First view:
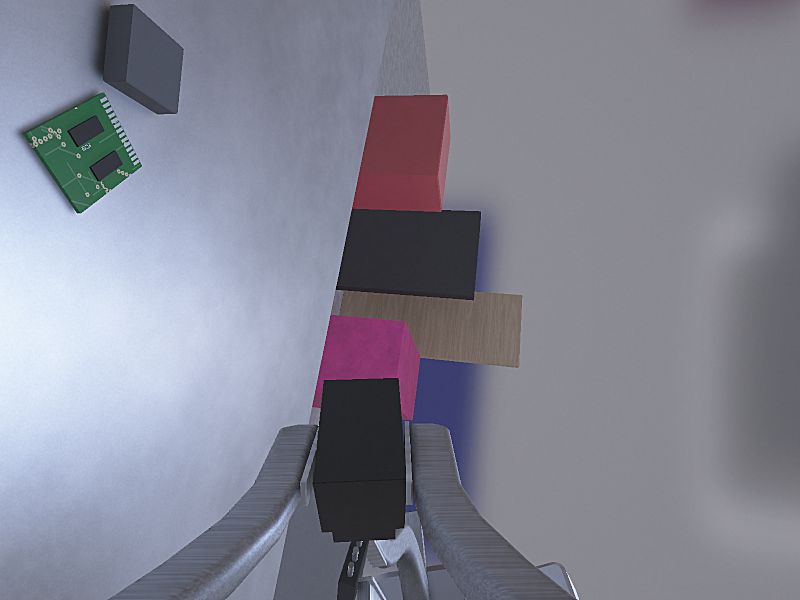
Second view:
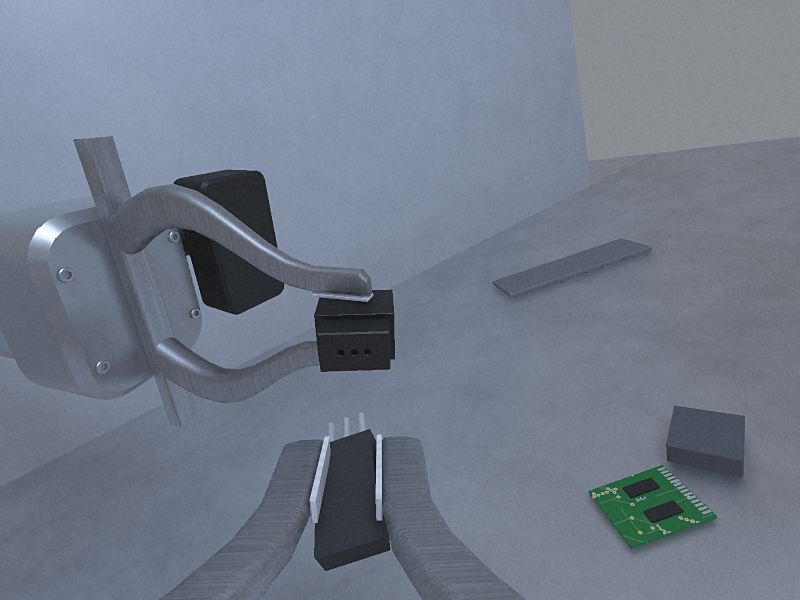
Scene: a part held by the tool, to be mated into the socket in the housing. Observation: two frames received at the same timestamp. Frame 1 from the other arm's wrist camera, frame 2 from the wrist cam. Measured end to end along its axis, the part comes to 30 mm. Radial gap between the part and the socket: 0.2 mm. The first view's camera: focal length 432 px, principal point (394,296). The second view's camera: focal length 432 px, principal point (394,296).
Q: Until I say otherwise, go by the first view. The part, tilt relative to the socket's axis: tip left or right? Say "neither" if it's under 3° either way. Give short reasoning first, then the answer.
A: Tip at (356,549)
20 mm back along its center line: (352,575)
If it were straight, that would be at (359,583)
The difference has a component of 6.5 px left
At about 3.73 px/mm, that's 6.5 / 3.73 = 1.7 mm
Its rear end leans asin(1.7 / 20) = 5° that way, so its tip points right
Final answer: right
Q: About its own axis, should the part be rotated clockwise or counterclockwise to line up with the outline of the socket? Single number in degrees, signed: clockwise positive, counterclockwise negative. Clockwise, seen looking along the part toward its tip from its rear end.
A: 18
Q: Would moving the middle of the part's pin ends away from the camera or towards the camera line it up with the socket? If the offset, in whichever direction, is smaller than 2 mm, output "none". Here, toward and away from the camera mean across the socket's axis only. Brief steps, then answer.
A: The first view: tip at (356,549), socket at (364,495)
The second view: tip at (346,419), socket at (354,352)
Let g be the gap along the axis, d the offset away from the first view's camera, and s the offset to the right in the first view
s ≈ -2.9 mm
In the first view it looks 11.7 mm out along the axis: 0.49 g - 0.87 d - 0.03 s = 11.7
In the second view it looks -0.5 mm across the axis (right is positive): 1.0 d - 0.04 s = -0.5
Solving: g = 22.6 mm, d = -0.6 mm
Final answer: none
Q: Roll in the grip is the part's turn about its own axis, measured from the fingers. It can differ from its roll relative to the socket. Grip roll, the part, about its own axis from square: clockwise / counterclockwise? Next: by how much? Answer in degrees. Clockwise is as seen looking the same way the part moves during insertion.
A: counterclockwise, 17°
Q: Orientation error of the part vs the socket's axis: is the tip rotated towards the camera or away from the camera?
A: towards
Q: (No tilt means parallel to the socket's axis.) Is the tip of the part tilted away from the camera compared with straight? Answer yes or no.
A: no
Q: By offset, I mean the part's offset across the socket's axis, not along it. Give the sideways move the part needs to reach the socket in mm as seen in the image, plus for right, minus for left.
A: +2.9 mm
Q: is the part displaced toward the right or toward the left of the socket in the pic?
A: toward the left
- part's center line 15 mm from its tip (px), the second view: (349,478)
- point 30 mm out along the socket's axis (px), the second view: (347,431)
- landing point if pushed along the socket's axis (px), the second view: (351,361)
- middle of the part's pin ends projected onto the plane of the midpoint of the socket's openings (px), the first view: (351,499)
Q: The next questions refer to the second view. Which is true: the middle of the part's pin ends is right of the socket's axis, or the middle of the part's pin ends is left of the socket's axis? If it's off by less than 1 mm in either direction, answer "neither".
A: neither
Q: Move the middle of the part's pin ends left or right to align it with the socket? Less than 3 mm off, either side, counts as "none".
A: none
